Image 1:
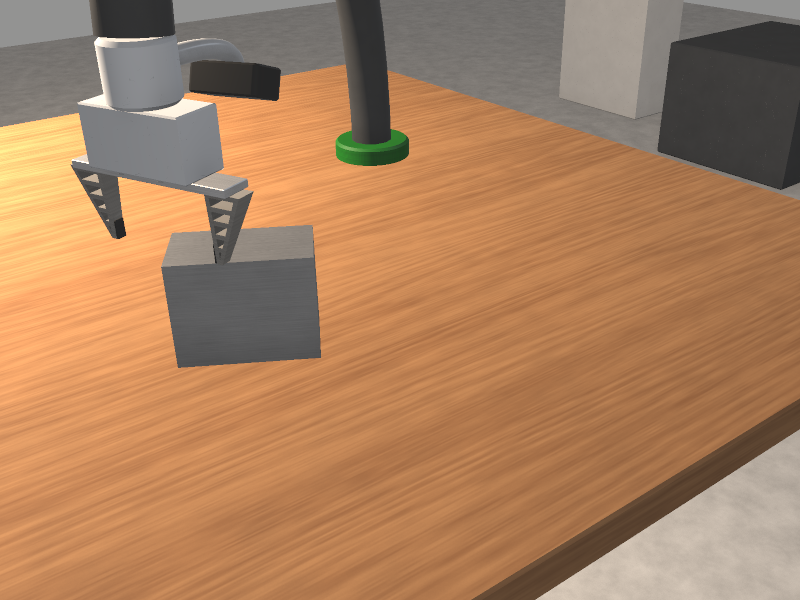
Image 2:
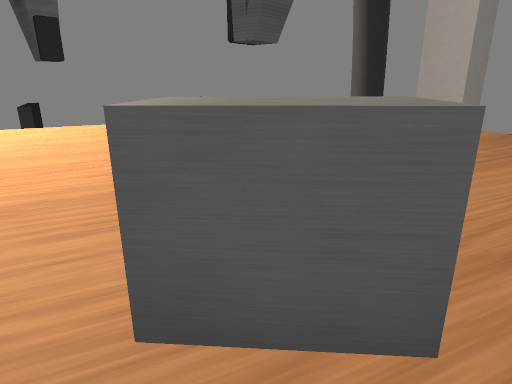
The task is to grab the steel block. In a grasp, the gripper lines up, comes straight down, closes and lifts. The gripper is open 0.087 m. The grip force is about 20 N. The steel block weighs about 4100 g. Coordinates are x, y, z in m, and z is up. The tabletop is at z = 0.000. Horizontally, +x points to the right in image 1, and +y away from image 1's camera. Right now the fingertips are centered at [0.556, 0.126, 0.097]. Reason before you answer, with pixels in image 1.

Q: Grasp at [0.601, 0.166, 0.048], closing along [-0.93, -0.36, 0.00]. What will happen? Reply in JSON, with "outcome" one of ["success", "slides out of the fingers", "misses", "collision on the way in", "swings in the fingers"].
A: Open fingertips: [192, 295] and [305, 274]
Their height above the table: 0.048 m
Way in: a finger hits the steel block at [184, 250].
Answer: {"outcome": "collision on the way in"}
